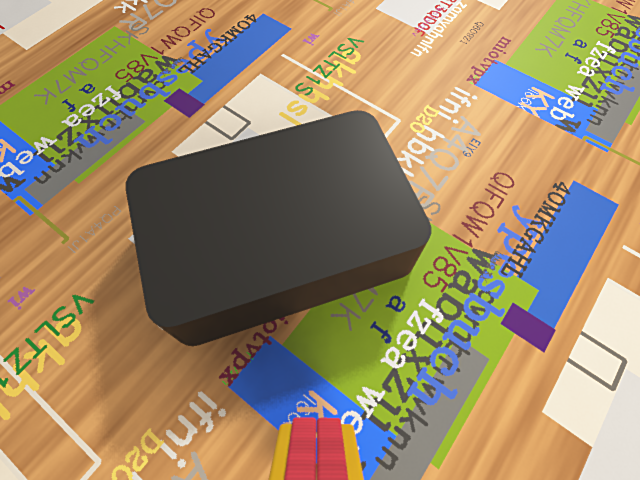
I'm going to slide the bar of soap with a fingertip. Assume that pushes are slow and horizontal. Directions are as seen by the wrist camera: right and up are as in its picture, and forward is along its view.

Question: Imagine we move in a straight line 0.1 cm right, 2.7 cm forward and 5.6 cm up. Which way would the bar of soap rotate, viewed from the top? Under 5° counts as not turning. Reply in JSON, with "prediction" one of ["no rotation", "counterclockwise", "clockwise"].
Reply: {"prediction": "counterclockwise"}
